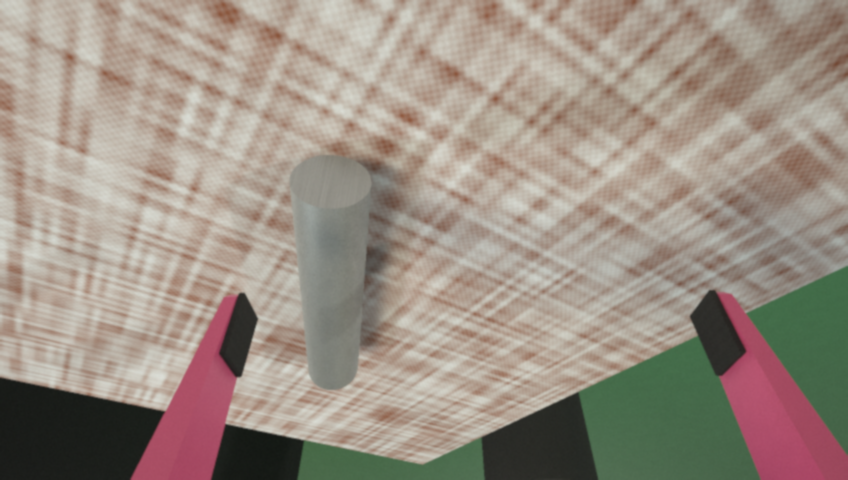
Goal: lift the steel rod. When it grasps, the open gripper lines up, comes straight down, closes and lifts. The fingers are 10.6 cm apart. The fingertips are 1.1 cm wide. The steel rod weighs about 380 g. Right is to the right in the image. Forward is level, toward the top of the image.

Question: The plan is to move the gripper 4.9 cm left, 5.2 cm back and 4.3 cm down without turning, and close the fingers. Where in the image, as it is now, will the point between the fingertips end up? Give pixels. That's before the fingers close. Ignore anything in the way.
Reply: (328, 287)

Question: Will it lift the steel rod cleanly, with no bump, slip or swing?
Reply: Yes

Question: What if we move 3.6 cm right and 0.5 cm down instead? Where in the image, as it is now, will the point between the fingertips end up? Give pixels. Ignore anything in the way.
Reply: (620, 286)

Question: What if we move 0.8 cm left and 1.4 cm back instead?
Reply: (439, 334)

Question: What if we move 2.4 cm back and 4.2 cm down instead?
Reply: (459, 240)

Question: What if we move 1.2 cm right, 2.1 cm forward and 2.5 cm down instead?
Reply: (525, 167)

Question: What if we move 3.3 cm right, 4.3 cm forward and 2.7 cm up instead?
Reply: (764, 287)

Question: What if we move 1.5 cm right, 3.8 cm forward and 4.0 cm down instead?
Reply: (538, 68)

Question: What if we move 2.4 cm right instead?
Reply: (575, 304)

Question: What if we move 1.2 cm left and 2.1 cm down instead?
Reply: (423, 238)
